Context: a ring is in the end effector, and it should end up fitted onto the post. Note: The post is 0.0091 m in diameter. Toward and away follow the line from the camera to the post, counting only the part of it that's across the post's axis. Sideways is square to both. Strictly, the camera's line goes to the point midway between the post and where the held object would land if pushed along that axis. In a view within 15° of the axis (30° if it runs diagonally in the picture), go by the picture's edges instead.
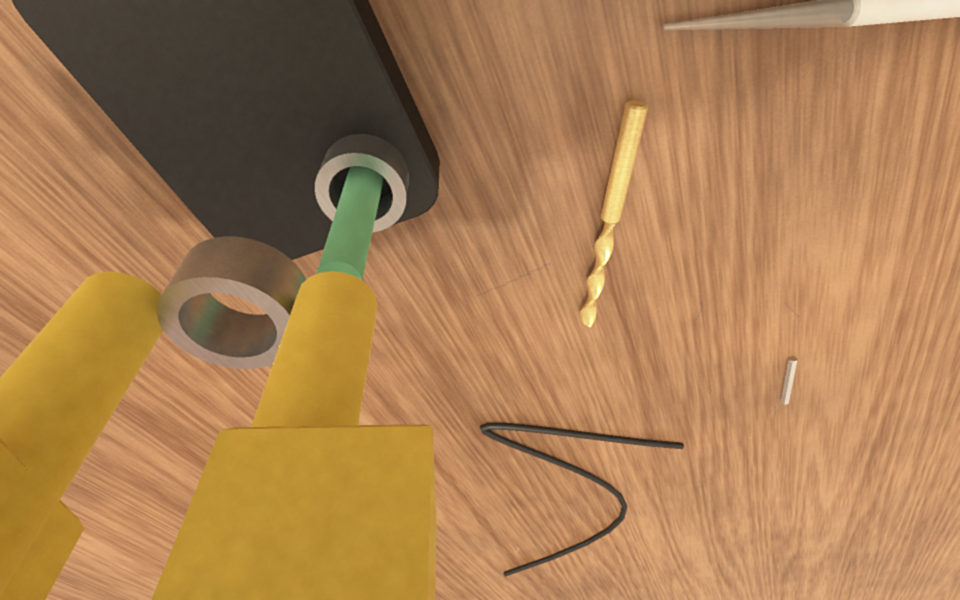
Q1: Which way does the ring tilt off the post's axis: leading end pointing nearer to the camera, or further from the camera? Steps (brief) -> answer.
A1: Leading end at (247, 284)
10 mm back along its center line: (230, 322)
If it were straight, that would be at (230, 321)
The difference has a component of 1.1 px further from the camera
At about 3.93 px/mm, that's 1.1 / 3.93 = 0.3 mm
Its rear end leans asin(0.3 / 10) = 2° that way, so its leading end points nearer to the camera
So: nearer

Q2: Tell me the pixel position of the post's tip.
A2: (339, 279)

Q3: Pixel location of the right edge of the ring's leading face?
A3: (307, 303)

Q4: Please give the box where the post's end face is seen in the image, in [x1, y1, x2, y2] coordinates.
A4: [315, 261, 361, 296]

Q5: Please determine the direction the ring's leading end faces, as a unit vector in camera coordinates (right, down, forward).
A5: [-0.03, -0.68, 0.73]

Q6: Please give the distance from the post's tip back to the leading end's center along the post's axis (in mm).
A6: 5.8

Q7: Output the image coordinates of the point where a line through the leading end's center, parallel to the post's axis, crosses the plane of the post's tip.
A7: (256, 265)

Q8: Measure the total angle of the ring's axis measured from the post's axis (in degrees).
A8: 2
